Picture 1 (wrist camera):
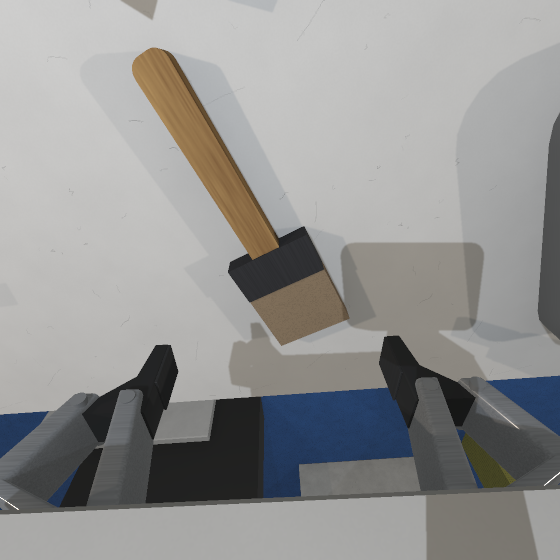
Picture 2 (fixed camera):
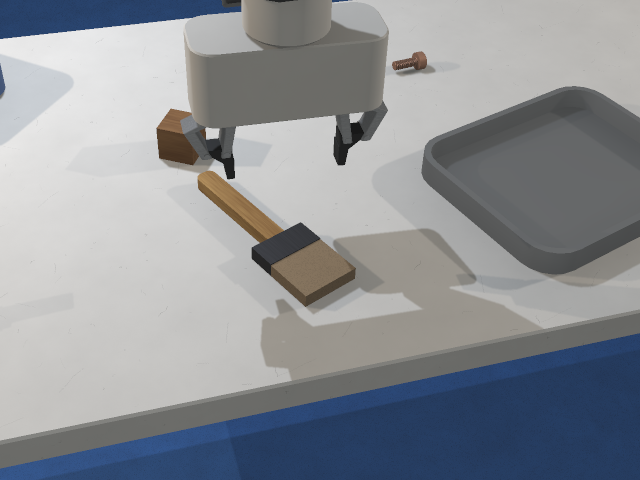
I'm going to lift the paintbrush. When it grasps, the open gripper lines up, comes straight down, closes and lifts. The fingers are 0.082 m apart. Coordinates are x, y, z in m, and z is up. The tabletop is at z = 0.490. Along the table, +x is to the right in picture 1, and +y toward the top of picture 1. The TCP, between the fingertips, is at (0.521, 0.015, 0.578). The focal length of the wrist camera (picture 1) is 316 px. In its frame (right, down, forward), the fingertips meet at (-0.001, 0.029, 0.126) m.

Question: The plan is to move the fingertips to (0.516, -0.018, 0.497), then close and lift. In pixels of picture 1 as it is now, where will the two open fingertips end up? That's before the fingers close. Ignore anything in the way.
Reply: (207, 301) and (330, 296)

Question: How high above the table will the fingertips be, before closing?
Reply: 0.007 m

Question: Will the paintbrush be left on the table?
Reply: Yes

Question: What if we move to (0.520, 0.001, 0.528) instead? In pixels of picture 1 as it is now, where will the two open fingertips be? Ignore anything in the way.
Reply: (200, 308) and (349, 303)

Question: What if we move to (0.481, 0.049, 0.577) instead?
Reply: (36, 285) and (280, 276)
